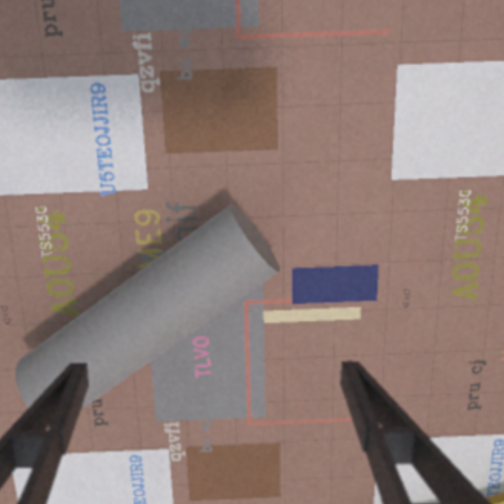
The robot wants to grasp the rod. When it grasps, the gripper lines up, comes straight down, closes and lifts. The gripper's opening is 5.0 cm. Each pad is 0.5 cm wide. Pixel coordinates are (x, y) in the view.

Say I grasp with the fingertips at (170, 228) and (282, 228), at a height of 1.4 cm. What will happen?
It slips out as the fingers close.
